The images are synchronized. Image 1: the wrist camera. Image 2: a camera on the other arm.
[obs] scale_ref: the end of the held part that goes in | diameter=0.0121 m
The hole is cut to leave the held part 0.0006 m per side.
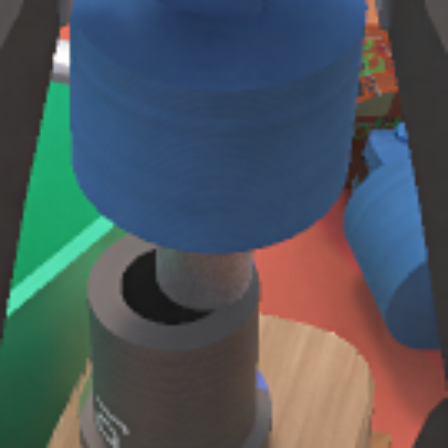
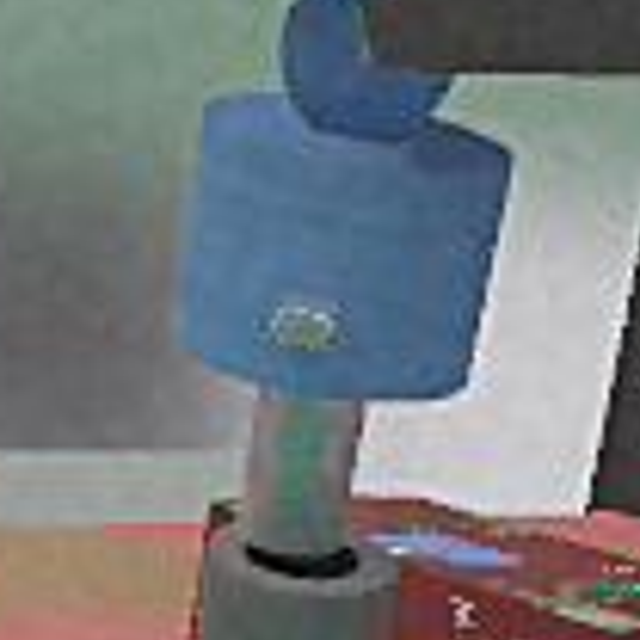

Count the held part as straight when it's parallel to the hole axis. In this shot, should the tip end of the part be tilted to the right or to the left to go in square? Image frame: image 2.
It should be tilted to the right.
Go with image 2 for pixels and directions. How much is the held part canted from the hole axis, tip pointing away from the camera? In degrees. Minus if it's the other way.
-2.5
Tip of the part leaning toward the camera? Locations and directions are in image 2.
Yes
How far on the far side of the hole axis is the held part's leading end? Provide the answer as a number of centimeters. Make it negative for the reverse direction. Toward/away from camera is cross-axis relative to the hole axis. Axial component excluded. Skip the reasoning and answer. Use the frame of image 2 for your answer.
+0.3
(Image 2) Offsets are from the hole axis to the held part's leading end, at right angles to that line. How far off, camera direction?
3 mm too far from the camera.
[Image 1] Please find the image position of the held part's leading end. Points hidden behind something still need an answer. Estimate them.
[203, 274]
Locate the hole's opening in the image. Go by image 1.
[174, 284]
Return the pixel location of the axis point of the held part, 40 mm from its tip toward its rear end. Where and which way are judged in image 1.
[216, 23]
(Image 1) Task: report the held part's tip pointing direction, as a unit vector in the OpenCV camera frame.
[-0.04, 0.84, 0.54]
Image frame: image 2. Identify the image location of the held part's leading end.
[288, 537]
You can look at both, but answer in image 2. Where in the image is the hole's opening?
[302, 555]
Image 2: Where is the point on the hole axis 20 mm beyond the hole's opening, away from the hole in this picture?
[326, 381]
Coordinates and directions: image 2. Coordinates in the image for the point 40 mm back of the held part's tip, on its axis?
[351, 175]
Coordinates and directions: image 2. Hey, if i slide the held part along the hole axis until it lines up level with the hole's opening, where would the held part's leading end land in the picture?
[287, 541]
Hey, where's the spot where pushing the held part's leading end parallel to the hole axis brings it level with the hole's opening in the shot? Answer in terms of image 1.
[203, 277]
